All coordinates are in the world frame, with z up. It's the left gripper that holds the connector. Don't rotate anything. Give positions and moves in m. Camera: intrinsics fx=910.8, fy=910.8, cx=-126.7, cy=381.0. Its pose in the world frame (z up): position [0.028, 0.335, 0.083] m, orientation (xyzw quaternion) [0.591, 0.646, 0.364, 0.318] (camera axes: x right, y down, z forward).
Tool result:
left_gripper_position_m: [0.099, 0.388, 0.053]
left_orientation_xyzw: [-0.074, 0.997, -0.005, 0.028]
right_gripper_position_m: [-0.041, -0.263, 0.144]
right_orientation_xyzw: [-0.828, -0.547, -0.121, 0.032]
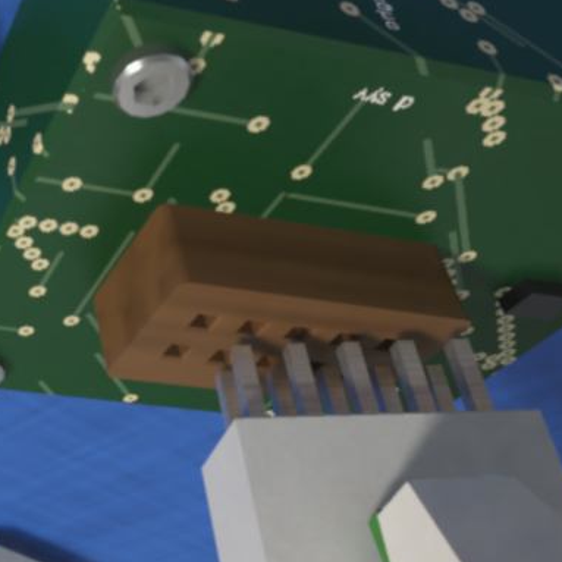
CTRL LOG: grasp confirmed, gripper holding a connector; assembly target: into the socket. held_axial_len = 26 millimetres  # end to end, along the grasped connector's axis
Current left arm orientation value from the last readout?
[-0.074, 0.997, -0.005, 0.028]
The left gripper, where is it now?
[0.099, 0.388, 0.053]
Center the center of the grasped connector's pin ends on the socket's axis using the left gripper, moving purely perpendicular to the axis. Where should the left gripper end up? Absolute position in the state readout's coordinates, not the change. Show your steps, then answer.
Now at [0.099, 0.388, 0.053]
Move by [0.001, -0.005, 0.000]
x: 0.099 + 0.001 = 0.100
y: 0.388 - 0.005 = 0.383
z: 0.053 + 0.000 = 0.053
Answer: [0.100, 0.383, 0.053]
